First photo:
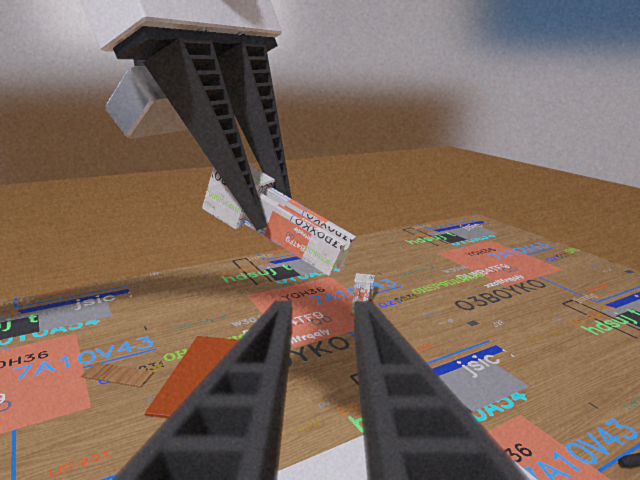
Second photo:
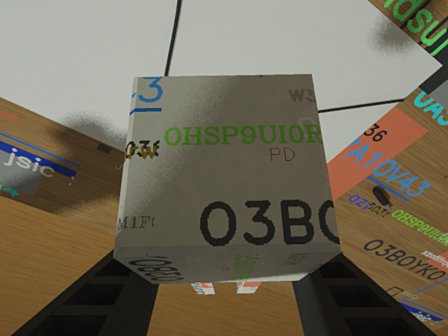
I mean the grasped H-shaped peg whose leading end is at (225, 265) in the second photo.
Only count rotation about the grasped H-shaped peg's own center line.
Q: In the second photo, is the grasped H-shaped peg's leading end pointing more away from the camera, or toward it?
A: away
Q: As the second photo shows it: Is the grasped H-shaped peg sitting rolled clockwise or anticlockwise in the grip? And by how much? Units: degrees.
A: anticlockwise, 2°
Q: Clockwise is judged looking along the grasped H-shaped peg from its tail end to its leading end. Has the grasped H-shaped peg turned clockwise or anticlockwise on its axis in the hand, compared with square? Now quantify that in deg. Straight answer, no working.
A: anticlockwise, 2°
